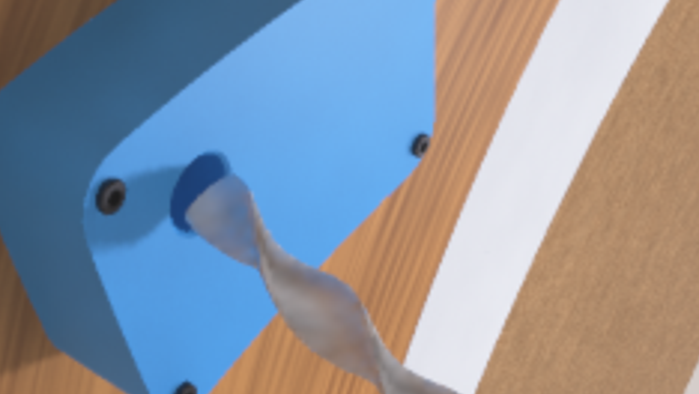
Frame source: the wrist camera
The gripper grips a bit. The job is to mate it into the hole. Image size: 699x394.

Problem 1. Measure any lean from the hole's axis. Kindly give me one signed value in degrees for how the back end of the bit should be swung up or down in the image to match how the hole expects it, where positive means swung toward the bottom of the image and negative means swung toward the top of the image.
-15°
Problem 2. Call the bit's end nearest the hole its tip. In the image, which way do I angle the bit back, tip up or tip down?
Tip down
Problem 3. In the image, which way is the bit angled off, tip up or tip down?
Tip up
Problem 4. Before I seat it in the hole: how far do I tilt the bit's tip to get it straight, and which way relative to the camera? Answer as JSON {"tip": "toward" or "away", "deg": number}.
{"tip": "away", "deg": 4}
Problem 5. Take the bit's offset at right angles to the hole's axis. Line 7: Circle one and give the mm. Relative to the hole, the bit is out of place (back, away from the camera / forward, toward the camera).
Forward, toward the camera, 1.9 mm
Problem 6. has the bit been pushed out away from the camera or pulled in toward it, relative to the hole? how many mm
pulled in toward the camera, 1.9 mm
